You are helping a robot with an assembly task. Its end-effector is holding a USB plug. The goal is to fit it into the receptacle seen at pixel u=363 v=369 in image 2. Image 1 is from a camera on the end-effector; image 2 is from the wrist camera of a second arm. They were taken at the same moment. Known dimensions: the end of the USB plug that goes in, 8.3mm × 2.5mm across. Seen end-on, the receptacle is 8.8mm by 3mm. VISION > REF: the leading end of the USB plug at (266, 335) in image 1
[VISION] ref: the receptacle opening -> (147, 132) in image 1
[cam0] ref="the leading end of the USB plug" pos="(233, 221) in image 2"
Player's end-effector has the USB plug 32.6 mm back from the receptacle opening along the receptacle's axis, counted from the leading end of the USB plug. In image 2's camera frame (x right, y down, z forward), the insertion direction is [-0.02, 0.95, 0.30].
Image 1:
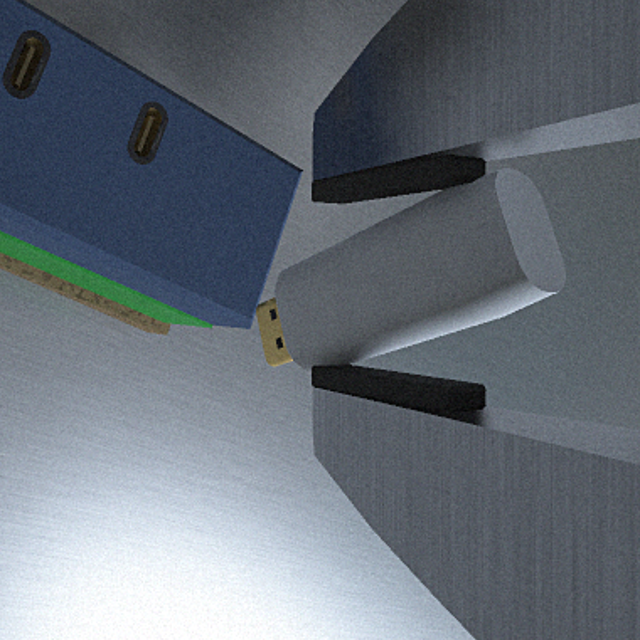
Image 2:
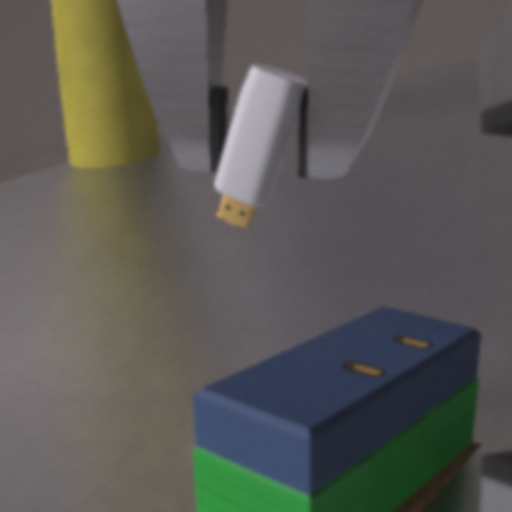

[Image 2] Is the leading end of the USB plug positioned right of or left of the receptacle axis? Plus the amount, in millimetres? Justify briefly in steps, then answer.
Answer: Tip at (233, 221), receptacle at (363, 369)
Gap along the axis ≈ 32.6 mm
Pushed straight in, it lands at (235, 354)
Its miss has a component of 128.9 px left
Scale that way ≈ 4.22 px/mm
Offset = 128.9 / 4.22 = 30.5 mm
So: left, 30.5 mm
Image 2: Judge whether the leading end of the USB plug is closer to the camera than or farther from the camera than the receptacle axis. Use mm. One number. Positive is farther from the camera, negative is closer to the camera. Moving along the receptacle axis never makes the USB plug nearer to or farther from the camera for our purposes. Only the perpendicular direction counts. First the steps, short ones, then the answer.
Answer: Image 2: tip at (233, 221), receptacle at (363, 369)
Image 1: tip at (266, 335), receptacle at (147, 132)
Let g be the gap along the axis, d the offset away from image 2's camera, and s the offset to the right in image 2
s ≈ -30.6 mm
In image 2 it looks 32.0 mm out along the axis: 0.92 g + 0.39 d + 0.04 s = 32.0
In image 1 it looks 4.8 mm out along the axis: 0.49 g - 0.86 d + 0.13 s = 4.8
Solving: g = 32.6 mm, d = 8.4 mm
So: 8.4
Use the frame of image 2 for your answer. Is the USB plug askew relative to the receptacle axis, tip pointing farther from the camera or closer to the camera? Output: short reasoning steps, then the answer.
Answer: If it were straight, the USB plug would be seen about 78° from end-on
It's seen about 67° from end-on
Its back end leans 78 - 67 = 11° closer to the camera, so its tip points farther from the camera
So: farther
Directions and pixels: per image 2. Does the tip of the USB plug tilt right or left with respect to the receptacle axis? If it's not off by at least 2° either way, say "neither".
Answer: left
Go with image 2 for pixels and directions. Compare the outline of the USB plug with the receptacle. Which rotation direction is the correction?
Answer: Clockwise
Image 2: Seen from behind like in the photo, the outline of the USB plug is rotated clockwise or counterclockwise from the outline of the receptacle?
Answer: counterclockwise
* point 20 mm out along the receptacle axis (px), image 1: (211, 107)
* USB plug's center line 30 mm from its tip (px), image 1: (470, 253)
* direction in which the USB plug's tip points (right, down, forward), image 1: [-0.53, 0.31, 0.79]
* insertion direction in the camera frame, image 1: [-0.48, -0.01, 0.88]
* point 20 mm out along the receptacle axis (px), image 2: (367, 286)
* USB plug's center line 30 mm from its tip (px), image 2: (270, 99)
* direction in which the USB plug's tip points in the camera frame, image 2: [-0.31, 0.84, 0.44]
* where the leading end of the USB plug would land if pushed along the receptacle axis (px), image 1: (150, 321)
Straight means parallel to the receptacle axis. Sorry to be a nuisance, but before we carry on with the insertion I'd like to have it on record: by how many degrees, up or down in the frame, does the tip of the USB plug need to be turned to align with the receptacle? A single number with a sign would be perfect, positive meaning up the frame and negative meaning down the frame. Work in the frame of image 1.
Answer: +18°
